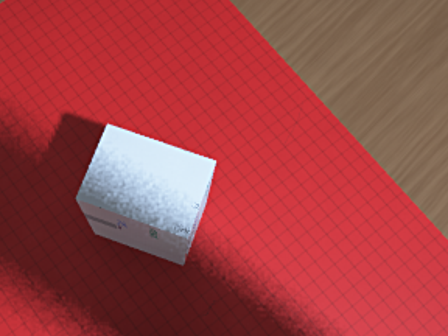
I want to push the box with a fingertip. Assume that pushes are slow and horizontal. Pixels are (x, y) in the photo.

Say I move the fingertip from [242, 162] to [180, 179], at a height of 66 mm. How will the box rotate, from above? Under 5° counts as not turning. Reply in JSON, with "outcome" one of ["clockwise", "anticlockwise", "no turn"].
{"outcome": "no turn"}
